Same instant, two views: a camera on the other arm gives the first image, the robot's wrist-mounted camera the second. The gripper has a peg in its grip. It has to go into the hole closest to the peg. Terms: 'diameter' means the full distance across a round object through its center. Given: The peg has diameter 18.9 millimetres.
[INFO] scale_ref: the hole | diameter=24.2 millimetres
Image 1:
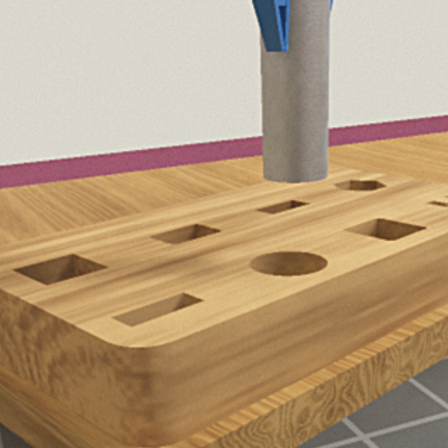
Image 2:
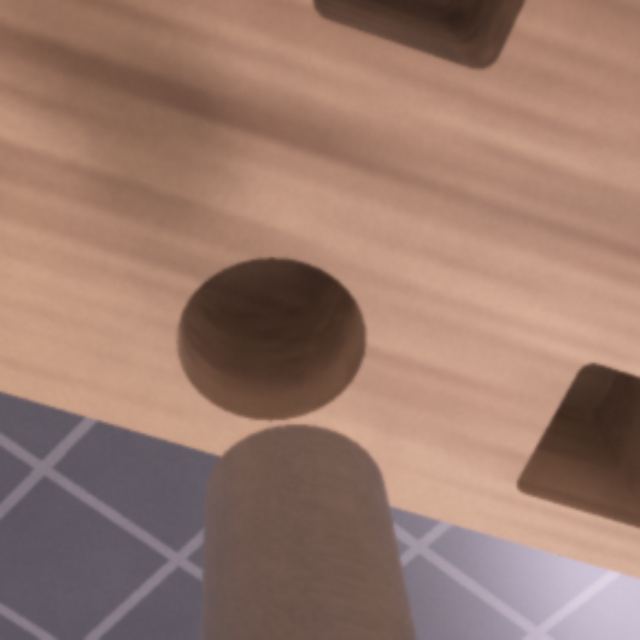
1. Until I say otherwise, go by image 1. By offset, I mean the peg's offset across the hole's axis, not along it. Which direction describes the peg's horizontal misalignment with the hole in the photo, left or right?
Right

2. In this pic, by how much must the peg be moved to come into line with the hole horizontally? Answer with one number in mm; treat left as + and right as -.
+2.3 mm
